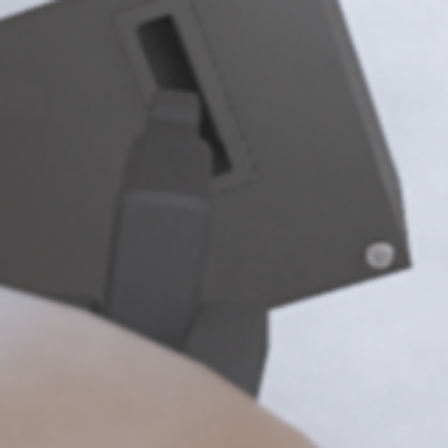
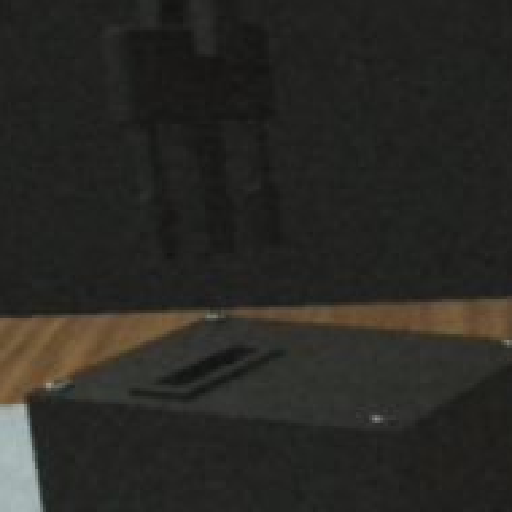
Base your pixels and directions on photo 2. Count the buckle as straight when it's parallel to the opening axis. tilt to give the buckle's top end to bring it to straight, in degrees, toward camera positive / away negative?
+11°
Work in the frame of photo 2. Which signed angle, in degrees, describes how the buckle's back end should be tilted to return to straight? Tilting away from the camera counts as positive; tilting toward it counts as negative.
-11°
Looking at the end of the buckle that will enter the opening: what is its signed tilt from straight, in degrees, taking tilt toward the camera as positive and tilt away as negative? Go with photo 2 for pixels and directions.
11°
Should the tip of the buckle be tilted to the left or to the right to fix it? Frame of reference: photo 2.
The tip should be tilted to the left.
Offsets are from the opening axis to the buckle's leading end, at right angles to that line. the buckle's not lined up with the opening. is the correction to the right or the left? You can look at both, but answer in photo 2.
to the left
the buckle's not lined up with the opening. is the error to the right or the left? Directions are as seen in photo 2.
to the right
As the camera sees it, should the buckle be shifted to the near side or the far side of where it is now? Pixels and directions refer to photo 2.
the near side
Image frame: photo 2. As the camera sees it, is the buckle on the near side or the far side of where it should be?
the far side
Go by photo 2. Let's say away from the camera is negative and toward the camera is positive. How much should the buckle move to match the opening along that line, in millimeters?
+5.3 mm
